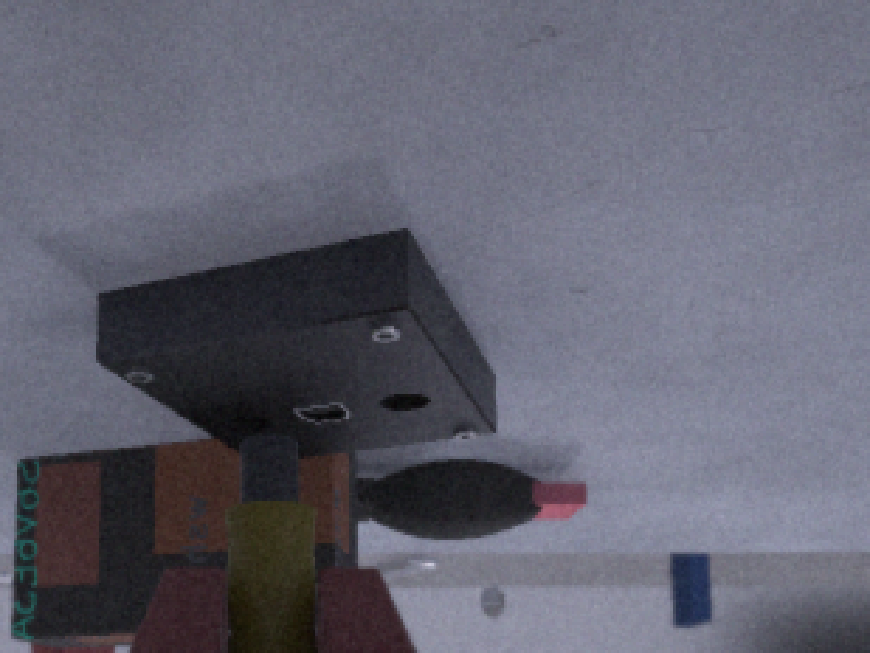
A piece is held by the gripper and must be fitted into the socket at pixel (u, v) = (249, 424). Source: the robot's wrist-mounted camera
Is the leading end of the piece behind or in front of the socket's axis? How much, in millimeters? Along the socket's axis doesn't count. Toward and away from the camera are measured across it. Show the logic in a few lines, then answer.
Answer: Tip at [269, 442], socket at [249, 424]
Gap along the axis ≈ 21.1 mm
Pushed straight in, it lands at [269, 309]
Its miss has a component of 112.9 px toward the viewer
Scale that way ≈ 2.09 px/mm
Offset = 112.9 / 2.09 = 54.0 mm
Answer: 54.0 mm in front

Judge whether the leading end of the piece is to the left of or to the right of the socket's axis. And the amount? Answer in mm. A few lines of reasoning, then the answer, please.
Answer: Tip at [269, 442], socket at [249, 424]
Gap along the axis ≈ 21.1 mm
Pushed straight in, it lands at [269, 309]
Its miss has a component of 19.6 px to the right
Scale that way ≈ 5.59 px/mm
Offset = 19.6 / 5.59 = 3.5 mm
Answer: 3.5 mm right

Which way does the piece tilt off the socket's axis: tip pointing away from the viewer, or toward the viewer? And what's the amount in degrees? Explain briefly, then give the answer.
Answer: If it were straight, the piece would be seen about 72° from end-on
It's seen about 73° from end-on
Its rear end leans 73 - 72 = 1° away from the viewer, so its tip points toward the viewer
Answer: 1° toward
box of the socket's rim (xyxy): [225, 416, 272, 432]
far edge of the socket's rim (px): [249, 432]
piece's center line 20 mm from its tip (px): [271, 574]
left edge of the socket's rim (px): [225, 424]
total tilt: 1°
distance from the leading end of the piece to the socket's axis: 54.1 mm
